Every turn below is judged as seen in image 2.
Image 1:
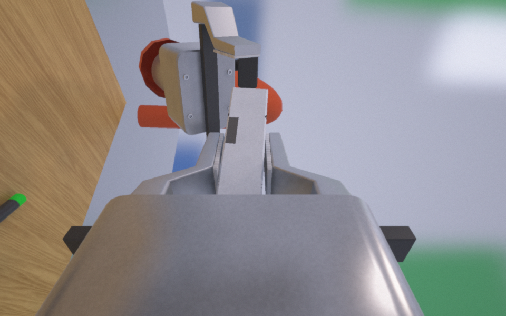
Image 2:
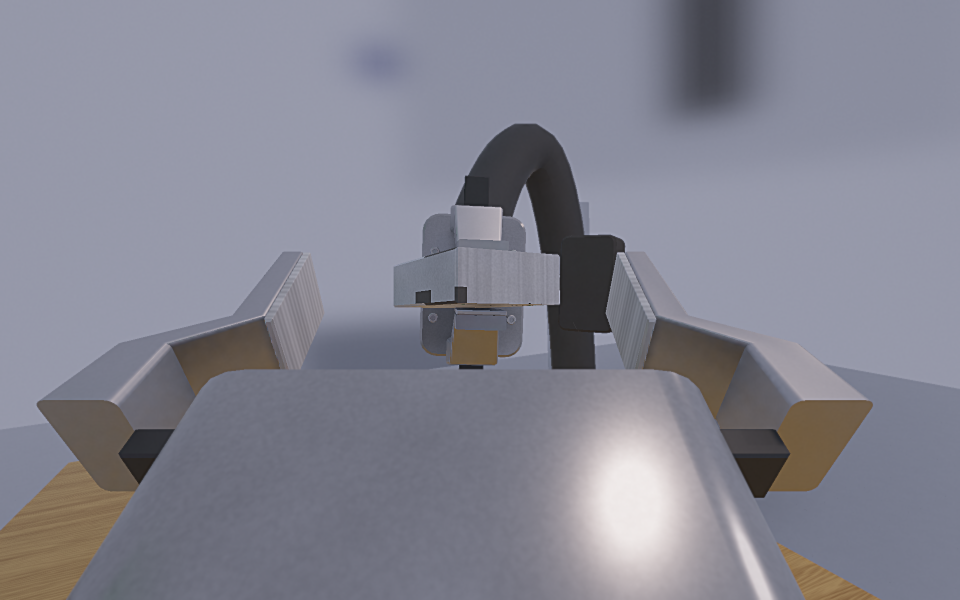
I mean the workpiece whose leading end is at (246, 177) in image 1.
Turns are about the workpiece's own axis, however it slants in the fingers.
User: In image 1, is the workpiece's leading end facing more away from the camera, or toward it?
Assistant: Away

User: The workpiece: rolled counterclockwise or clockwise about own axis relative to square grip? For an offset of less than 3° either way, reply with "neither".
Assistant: Counterclockwise

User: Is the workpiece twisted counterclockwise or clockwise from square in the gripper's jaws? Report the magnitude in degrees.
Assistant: Counterclockwise, 4.1°
